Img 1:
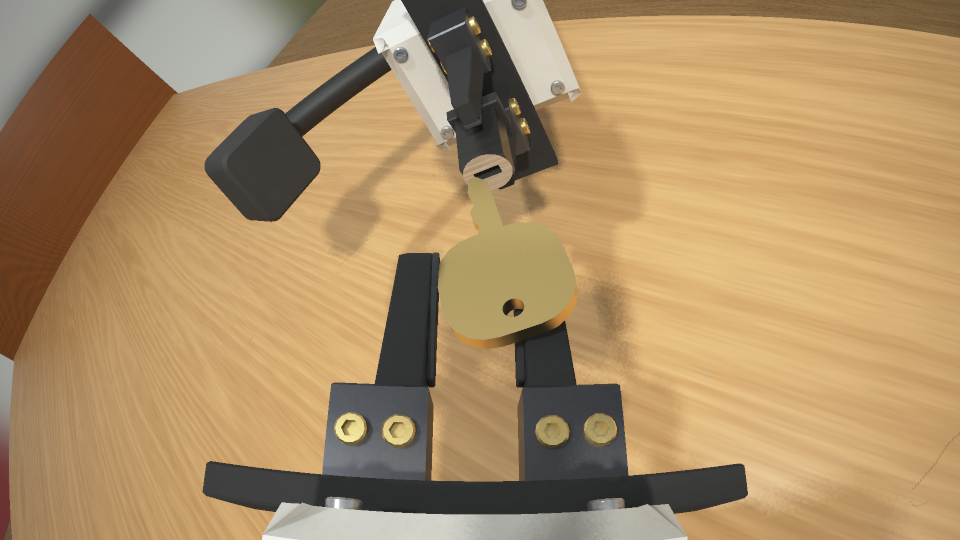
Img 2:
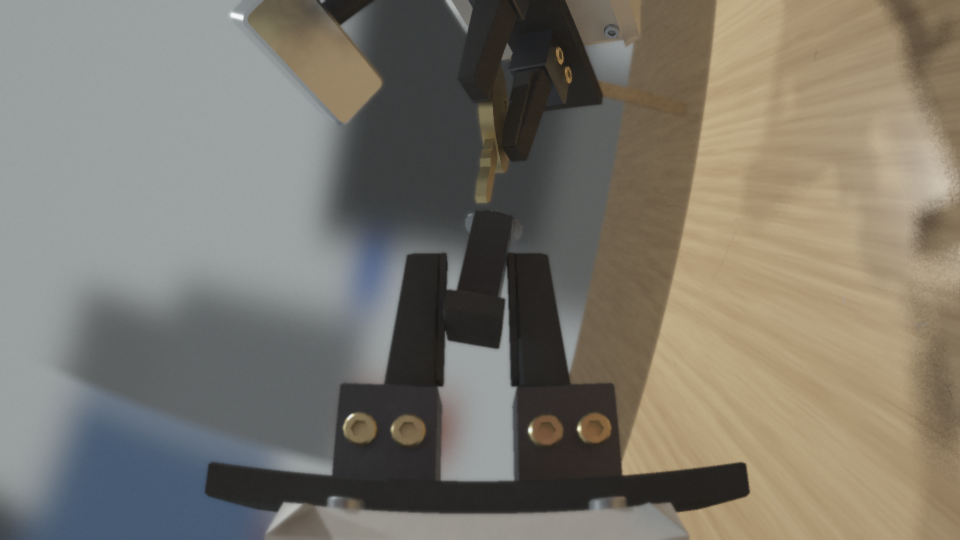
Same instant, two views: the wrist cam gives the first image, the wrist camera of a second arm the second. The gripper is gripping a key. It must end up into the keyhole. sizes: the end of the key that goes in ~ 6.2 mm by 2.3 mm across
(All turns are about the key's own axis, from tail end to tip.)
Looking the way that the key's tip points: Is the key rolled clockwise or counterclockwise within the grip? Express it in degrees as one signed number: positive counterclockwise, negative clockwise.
15
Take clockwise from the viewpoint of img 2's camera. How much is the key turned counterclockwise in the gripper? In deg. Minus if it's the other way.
-15
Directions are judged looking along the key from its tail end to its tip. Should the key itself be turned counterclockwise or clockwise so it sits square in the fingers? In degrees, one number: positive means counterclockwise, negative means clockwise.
-15
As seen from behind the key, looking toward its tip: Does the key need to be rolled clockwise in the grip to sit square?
yes
